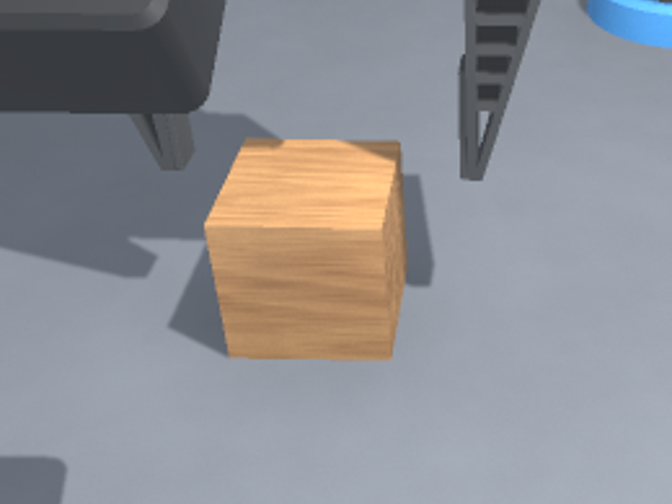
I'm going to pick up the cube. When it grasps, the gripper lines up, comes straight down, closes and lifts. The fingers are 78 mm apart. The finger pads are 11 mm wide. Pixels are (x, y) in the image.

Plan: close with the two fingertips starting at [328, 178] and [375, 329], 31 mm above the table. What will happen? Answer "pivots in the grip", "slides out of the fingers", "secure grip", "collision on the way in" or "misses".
secure grip
